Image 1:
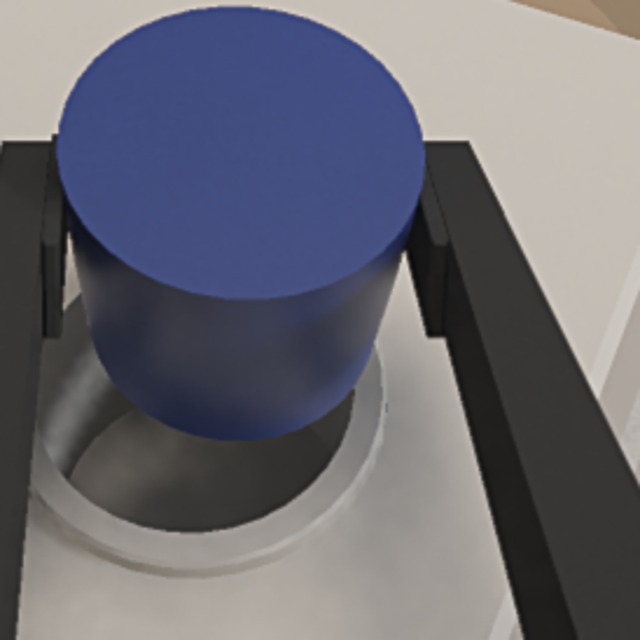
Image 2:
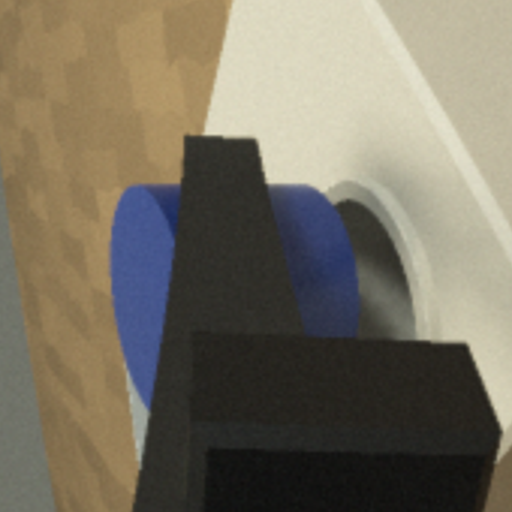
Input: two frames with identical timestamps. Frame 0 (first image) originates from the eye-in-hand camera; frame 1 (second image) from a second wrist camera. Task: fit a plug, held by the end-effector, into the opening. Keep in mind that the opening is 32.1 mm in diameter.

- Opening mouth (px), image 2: (362, 306)
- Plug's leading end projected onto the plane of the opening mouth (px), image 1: (234, 352)
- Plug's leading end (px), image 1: (231, 308)
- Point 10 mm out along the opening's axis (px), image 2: (301, 319)

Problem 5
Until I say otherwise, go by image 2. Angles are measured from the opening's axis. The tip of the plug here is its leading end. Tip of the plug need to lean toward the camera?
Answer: Yes

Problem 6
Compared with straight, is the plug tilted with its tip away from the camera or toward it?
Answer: It's tilted with its tip away from the camera.
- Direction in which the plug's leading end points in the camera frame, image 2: [0.93, -0.14, 0.34]
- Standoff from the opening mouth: 7.2 mm
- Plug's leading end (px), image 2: (310, 280)
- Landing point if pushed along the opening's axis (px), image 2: (354, 272)
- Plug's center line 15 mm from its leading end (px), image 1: (236, 213)
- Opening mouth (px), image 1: (192, 380)

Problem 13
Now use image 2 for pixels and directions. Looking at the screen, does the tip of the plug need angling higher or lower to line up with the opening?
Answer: Higher

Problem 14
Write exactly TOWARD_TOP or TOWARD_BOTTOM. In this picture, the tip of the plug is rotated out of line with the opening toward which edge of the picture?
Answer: TOWARD_BOTTOM
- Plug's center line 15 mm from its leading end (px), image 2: (216, 294)
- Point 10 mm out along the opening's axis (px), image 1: (187, 318)

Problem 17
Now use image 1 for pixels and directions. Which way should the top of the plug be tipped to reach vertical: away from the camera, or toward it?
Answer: away

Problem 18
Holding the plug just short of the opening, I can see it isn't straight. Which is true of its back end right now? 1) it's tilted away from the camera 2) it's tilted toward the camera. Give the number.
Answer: 2

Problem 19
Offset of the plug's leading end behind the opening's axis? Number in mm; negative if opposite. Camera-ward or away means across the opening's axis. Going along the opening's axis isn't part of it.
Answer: 2.8

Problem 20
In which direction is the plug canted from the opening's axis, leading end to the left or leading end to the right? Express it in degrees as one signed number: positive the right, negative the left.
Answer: -4

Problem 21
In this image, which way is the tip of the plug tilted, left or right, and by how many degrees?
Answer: Left, 4 degrees
